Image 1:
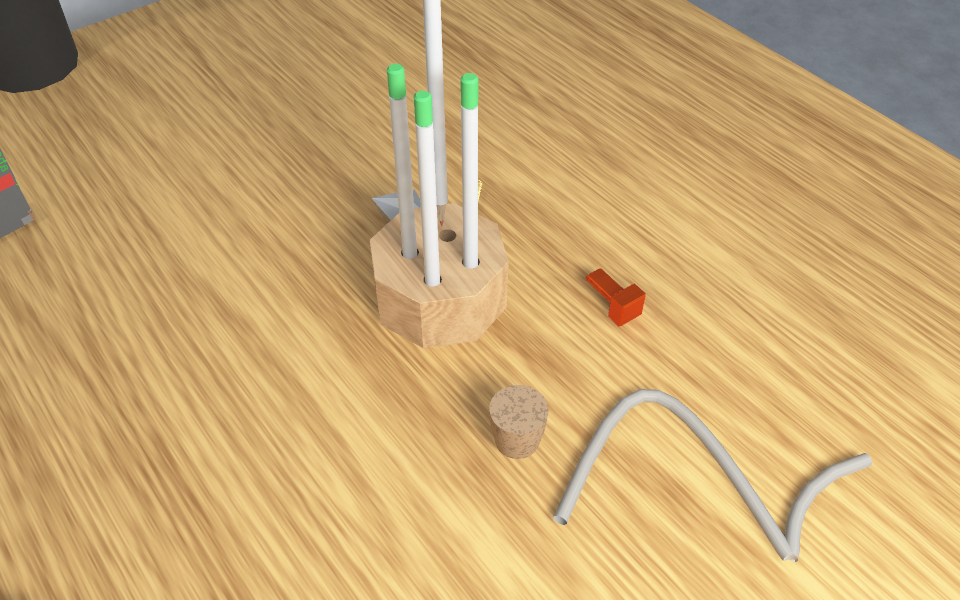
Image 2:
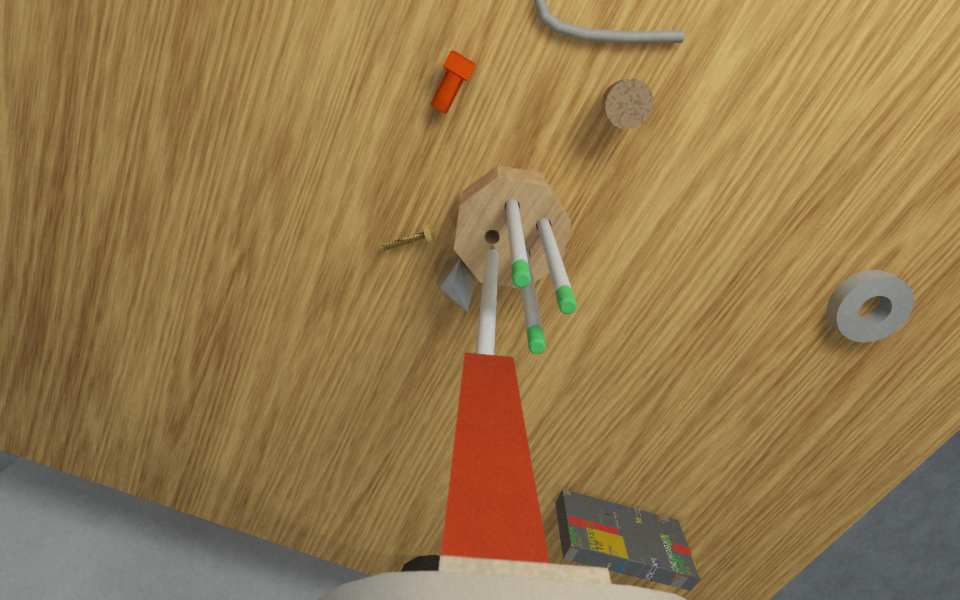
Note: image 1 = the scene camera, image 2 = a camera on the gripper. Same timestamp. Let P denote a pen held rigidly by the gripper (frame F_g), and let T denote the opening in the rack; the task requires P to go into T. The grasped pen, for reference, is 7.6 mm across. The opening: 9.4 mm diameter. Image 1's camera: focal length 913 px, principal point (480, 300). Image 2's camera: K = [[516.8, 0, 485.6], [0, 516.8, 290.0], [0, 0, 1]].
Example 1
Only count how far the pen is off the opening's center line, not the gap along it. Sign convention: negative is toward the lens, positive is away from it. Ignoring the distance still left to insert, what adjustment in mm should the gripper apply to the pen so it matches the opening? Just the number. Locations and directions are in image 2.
-3.0

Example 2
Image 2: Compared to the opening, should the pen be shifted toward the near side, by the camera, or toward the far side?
Toward the near side, 3.0 mm.

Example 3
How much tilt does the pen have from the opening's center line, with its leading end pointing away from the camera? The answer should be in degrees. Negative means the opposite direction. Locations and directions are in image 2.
-1

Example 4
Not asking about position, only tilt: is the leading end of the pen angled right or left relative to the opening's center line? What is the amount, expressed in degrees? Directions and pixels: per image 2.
right, 2°
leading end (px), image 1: (441, 226)
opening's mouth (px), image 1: (447, 235)
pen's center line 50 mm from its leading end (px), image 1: (438, 150)
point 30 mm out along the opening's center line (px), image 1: (446, 193)
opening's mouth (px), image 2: (492, 236)
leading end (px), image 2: (492, 244)
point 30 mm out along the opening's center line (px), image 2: (492, 253)
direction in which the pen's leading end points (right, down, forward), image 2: [0.04, -0.43, 0.90]
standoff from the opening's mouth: 6.1 mm
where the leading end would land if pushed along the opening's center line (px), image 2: (492, 241)
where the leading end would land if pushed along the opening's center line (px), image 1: (442, 234)

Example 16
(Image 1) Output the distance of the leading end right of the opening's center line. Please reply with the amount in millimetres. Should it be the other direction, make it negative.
-2.9
